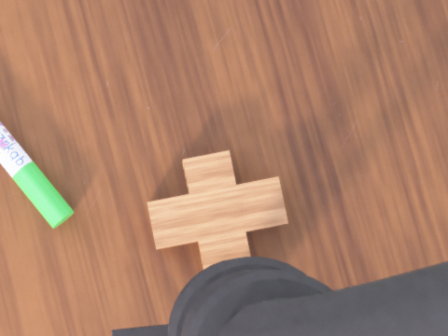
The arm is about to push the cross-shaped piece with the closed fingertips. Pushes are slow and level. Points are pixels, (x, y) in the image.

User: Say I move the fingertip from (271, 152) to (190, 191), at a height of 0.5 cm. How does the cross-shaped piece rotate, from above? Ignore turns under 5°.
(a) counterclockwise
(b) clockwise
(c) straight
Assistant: a
